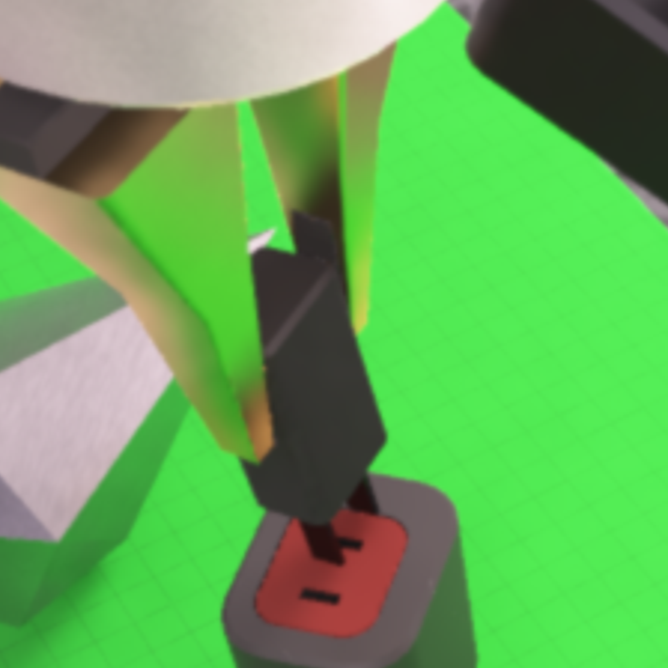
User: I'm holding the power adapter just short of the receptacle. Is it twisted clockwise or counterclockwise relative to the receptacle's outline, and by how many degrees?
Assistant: Clockwise, 11 degrees.
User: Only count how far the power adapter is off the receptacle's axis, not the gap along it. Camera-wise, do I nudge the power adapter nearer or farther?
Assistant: nearer
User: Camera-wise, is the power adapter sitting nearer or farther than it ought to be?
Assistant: farther
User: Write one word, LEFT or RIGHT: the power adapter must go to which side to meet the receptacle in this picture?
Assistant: LEFT
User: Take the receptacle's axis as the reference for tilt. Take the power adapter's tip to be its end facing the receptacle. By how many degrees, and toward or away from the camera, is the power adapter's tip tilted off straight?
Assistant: 3 degrees, toward the camera.
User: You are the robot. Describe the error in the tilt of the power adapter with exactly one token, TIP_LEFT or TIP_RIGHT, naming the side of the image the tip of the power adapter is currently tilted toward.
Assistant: TIP_RIGHT
